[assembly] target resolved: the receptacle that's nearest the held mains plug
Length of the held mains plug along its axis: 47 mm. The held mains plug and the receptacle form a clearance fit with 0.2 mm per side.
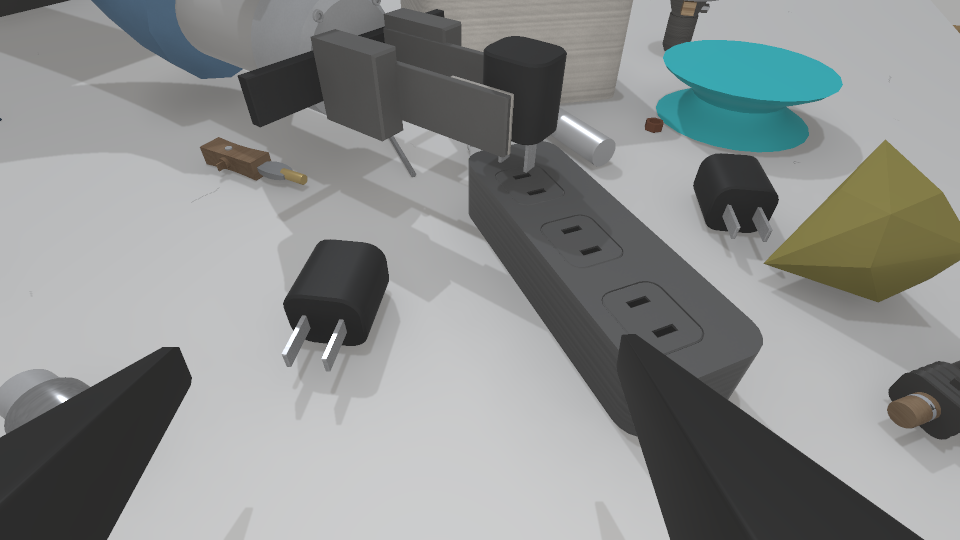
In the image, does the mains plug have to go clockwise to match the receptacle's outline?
Yes.

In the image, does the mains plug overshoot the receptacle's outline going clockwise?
No.

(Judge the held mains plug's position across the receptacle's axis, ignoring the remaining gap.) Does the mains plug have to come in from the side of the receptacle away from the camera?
Yes

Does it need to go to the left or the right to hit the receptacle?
right

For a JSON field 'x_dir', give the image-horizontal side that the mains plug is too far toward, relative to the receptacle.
left

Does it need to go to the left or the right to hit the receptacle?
right
